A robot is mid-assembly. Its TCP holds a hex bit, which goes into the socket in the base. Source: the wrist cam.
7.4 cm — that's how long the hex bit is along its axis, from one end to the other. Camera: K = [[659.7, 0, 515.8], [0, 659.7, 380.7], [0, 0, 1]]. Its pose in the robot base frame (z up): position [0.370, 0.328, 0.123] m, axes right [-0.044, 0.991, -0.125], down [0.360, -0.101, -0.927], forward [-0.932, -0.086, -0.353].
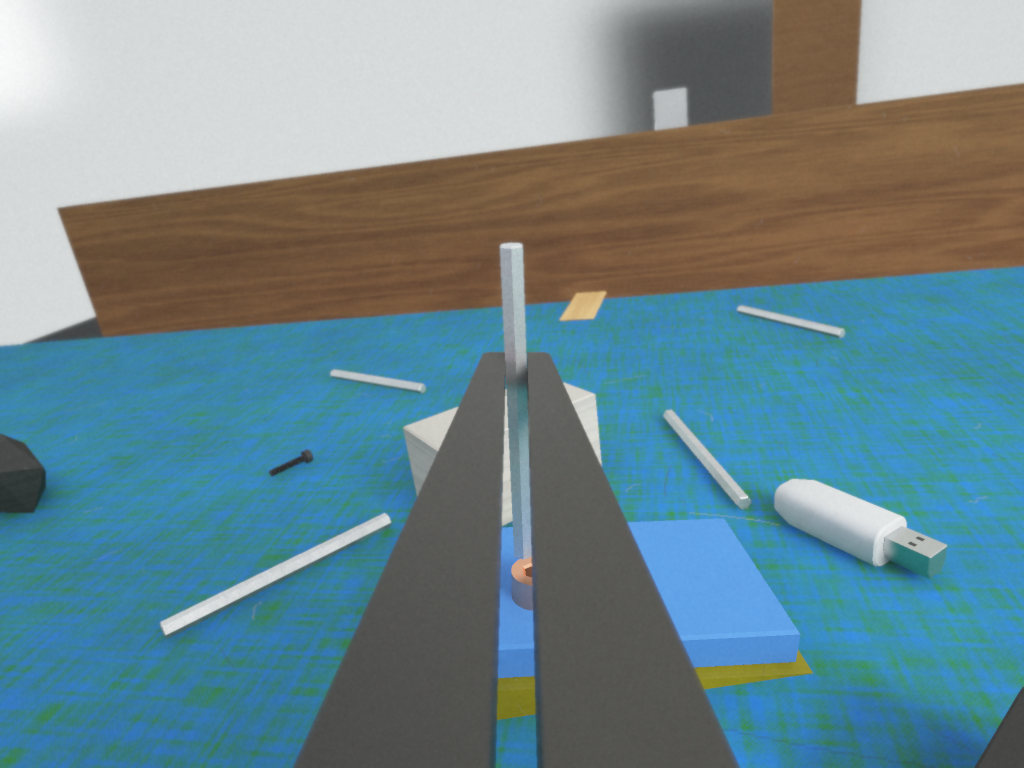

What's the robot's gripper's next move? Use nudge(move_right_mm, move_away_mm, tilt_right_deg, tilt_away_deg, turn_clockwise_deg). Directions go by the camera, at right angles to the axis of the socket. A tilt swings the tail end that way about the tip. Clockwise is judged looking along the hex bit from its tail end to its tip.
nudge(2.9, -0.6, 2, 2, -4)
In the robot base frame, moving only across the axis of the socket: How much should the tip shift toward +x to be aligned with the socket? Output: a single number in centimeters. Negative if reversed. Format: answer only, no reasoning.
0.1
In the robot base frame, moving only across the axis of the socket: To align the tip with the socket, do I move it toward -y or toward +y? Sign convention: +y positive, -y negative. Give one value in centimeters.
0.3
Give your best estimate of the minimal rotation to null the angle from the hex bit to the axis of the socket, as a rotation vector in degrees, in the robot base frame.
[-2, -2, 0]
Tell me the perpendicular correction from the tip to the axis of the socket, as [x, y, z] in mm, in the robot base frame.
[0.5, 2.9, -0.3]
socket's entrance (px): (535, 570)
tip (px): (523, 553)
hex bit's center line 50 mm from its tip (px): (515, 358)
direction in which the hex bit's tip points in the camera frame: [0.04, 0.93, 0.37]
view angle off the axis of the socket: 54°
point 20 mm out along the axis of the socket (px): (535, 497)
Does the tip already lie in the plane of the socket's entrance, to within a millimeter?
no
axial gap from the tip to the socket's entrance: 0.4 cm
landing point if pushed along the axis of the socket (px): (523, 568)
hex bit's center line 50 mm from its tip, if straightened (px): (522, 356)
